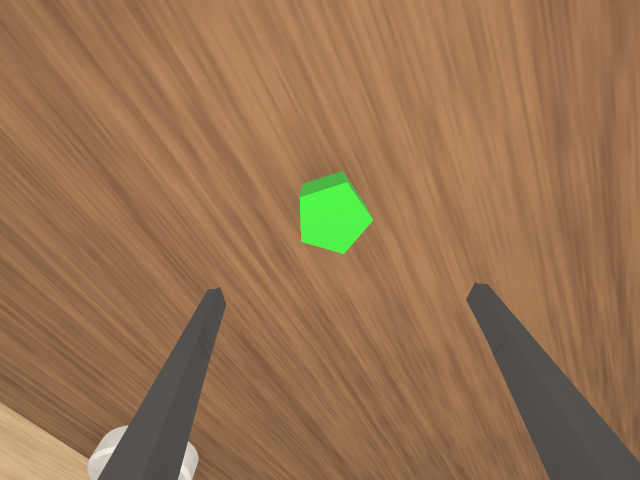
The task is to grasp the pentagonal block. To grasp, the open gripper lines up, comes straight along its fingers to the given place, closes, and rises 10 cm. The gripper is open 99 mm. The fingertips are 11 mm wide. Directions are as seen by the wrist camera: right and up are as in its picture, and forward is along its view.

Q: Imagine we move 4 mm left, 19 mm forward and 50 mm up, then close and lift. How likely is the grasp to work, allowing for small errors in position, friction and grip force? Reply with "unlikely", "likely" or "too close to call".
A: too close to call
